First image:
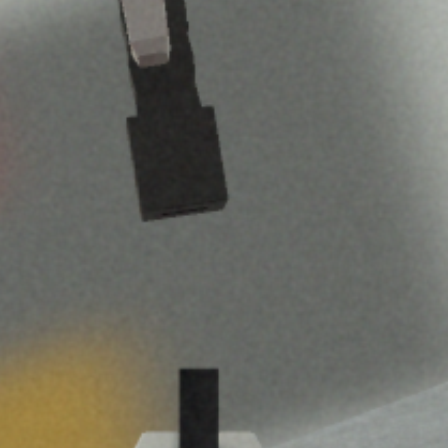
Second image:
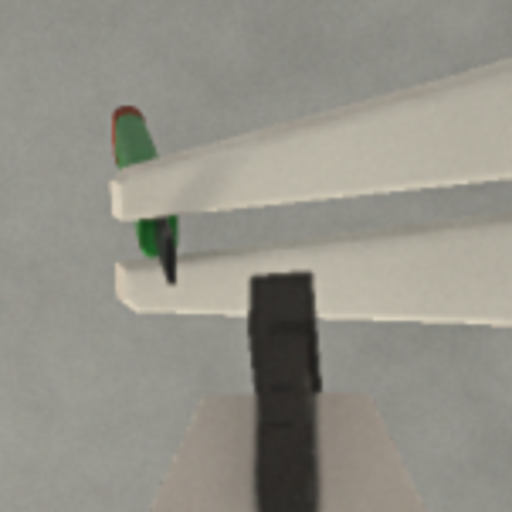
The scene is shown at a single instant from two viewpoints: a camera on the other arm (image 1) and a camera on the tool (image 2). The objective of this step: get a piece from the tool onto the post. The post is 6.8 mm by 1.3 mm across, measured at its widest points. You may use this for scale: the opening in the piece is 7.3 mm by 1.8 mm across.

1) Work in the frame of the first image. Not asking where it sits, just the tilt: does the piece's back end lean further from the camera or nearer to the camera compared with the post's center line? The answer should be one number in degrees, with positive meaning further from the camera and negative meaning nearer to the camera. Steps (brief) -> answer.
If it were straight, the piece would be seen about 92° from end-on
It's seen about 100° from end-on
Its back end leans 100 - 92 = 8° further from the camera, so its leading end points nearer to the camera
Final answer: +8
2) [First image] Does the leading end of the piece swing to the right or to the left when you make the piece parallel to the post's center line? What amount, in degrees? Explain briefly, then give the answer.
Leading end at (184, 211)
20 mm back along its center line: (163, 82)
If it were straight, that would be at (183, 76)
The difference has a component of 21.0 px to the left
At about 6.58 px/mm, that's 21.0 / 6.58 = 3.2 mm
Its back end leans asin(3.2 / 20) = 9° that way, so its leading end points to the right
Final answer: 9 degrees left
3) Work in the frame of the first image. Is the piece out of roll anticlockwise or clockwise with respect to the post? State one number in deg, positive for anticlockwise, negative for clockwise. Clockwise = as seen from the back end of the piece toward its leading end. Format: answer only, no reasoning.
+5
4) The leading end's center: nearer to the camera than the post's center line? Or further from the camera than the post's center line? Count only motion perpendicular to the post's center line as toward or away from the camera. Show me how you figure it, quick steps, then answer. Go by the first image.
The first image: leading end at (184, 211), post at (198, 368)
The second image: leading end at (285, 321), post at (171, 261)
Let g be the gap along the axis, d the offset away from the first image's camera, and s the offset to the right in the first image
s ≈ -2.3 mm
In the first image it looks 24.3 mm out along the axis: 0.99 g + 0.11 d = 24.3
In the second image it looks 11.1 mm across the axis (right is positive): -0.96 d + 0.27 s = 11.1
Solving: g = 25.9 mm, d = -12.2 mm
Final answer: Nearer
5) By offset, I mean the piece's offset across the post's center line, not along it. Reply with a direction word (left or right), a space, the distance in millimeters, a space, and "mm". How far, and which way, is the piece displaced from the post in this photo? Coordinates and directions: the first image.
left 2.3 mm
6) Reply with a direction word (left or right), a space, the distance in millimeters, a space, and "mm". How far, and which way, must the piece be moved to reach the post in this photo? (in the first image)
right 2.3 mm
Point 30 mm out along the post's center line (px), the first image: (198, 188)
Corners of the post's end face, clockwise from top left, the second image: (165, 237), (175, 237), (176, 285), (167, 285)
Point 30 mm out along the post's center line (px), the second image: (190, 318)
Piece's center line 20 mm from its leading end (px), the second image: (286, 395)
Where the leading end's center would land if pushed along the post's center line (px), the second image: (258, 272)
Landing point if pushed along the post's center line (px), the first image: (184, 377)
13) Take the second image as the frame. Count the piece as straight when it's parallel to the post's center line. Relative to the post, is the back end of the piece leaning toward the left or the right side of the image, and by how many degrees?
Toward the left side, 8 degrees
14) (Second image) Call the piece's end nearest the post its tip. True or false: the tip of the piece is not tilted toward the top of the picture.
False
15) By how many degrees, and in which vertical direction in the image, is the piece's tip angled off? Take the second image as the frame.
9° up
